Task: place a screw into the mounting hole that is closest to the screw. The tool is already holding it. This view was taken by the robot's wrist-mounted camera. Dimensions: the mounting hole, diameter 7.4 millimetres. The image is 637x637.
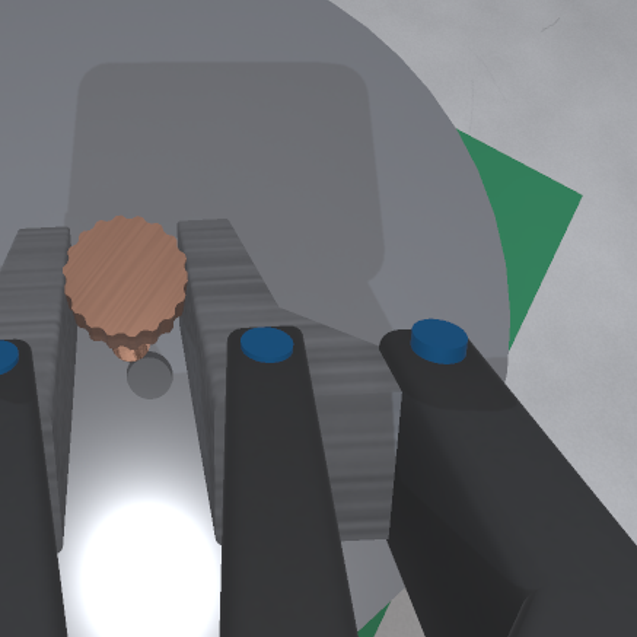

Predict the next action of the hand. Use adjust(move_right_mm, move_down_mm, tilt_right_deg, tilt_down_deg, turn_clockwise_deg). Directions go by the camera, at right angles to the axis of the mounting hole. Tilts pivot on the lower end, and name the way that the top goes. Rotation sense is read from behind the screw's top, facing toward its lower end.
adjust(3.0, 2.4, 0, 0, 0)
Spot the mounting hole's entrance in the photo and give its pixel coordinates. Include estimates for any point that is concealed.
(149, 375)
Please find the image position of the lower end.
(130, 342)
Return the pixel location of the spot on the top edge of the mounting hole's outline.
(149, 351)
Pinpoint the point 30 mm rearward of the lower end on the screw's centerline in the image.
(125, 275)
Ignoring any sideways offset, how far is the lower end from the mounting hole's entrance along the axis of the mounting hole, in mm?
Unclear from nearly end-on: roughly 2 to 16 mm. A side view would help.
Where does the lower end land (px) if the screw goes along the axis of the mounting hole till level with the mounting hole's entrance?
(131, 360)
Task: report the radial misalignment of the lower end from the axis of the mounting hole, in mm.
4 mm
